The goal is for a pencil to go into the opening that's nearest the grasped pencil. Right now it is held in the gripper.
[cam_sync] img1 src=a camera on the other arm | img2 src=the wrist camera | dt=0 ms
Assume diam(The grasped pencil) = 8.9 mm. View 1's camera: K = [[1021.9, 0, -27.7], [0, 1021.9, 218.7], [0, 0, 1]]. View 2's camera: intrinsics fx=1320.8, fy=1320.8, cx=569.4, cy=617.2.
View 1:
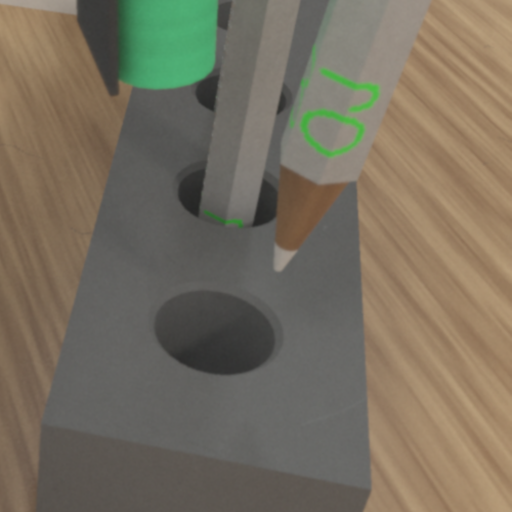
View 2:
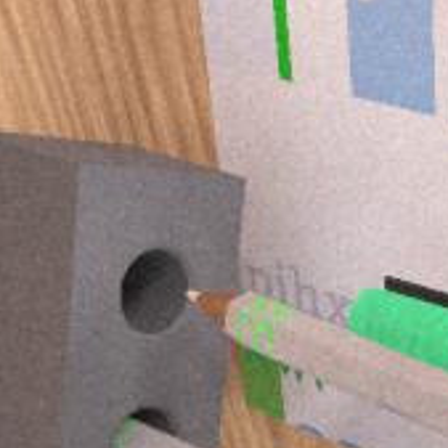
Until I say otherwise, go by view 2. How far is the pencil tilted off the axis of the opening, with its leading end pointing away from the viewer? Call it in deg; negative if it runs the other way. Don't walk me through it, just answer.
+5
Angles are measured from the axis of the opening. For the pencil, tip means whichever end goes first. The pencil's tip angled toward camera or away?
away
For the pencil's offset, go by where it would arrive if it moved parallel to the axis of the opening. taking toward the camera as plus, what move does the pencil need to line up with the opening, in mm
-6.0 mm
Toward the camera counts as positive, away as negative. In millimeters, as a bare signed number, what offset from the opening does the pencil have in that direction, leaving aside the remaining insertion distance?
6.0
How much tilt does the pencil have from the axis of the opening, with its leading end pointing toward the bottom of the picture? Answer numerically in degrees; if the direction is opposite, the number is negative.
-2
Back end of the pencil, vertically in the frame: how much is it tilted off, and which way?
2°, down
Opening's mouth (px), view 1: (215, 326)
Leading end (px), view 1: (277, 268)
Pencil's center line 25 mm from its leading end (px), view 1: (349, 76)
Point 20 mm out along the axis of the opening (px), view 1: (240, 197)
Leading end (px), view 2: (188, 293)
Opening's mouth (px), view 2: (158, 293)
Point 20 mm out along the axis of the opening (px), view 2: (238, 322)
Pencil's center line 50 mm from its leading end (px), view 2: (396, 382)
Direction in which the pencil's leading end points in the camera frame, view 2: [-0.76, -0.39, 0.53]
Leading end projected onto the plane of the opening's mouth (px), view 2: (135, 274)
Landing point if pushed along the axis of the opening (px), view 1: (257, 352)
